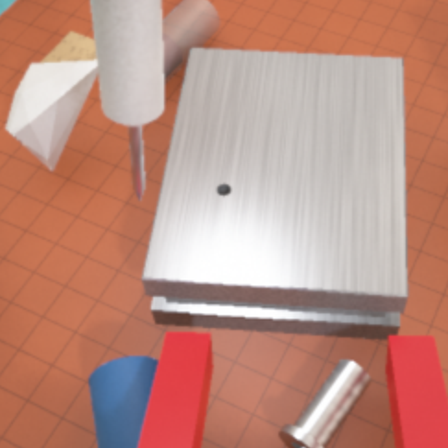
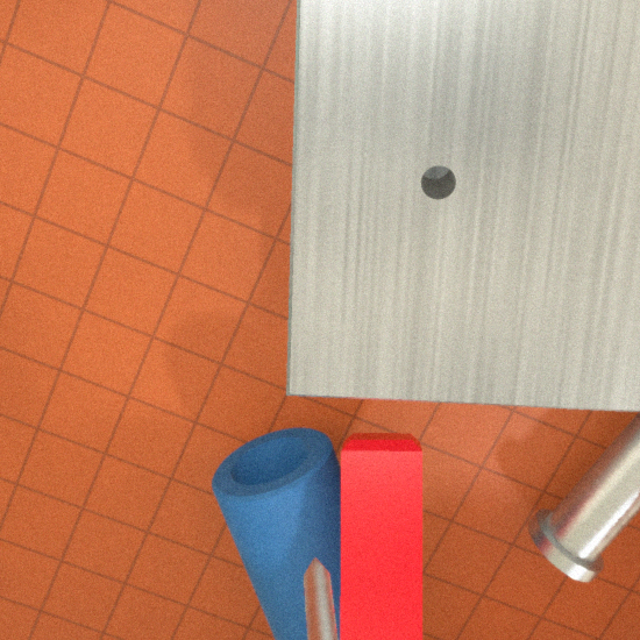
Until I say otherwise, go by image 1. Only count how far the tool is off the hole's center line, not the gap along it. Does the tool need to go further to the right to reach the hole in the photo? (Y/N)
Y

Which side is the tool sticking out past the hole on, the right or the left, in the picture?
left

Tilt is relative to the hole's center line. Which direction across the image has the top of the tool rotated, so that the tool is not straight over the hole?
Right

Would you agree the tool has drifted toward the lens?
Yes

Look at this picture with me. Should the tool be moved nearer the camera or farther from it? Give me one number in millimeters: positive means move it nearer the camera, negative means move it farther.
-22.2 mm

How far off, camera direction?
22.2 mm too close to the camera.

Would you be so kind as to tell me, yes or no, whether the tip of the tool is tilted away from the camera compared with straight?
No

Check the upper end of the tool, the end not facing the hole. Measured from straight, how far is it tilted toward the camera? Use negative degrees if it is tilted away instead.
-7°
